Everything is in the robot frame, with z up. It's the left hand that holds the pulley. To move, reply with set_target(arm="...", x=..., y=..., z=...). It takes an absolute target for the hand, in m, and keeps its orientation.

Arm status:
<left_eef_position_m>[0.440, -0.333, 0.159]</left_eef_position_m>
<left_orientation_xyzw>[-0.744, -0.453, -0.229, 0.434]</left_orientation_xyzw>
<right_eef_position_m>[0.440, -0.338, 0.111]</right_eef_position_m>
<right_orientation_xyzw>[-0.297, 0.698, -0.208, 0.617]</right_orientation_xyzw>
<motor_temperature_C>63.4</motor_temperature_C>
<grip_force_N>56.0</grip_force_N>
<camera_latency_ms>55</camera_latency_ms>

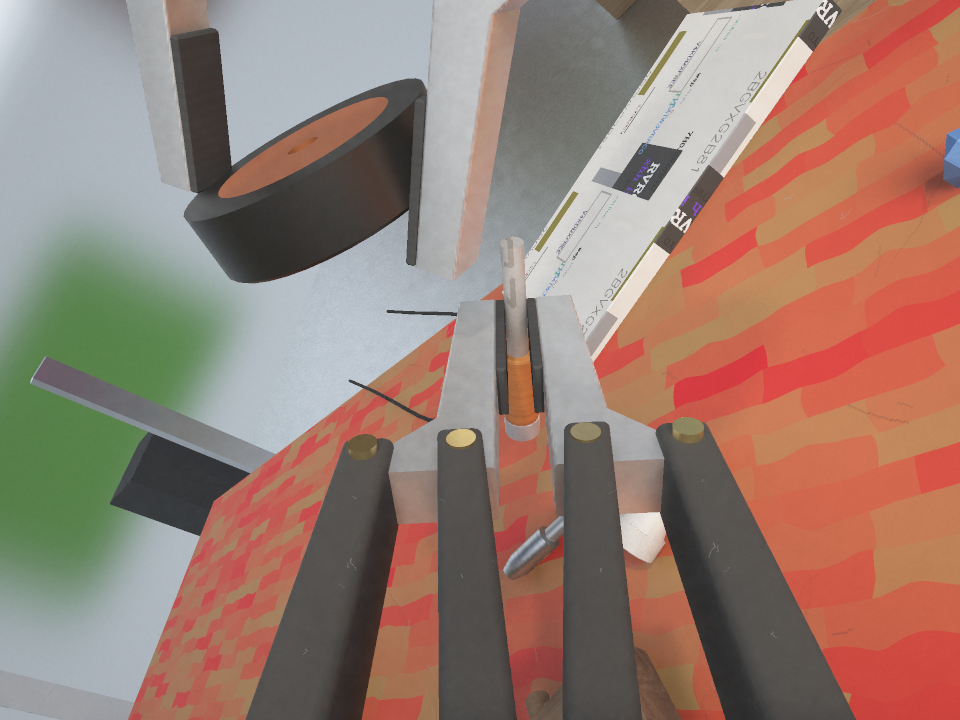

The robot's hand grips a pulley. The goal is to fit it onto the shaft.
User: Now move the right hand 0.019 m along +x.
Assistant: set_target(arm="right", x=0.459, y=-0.338, z=0.111)
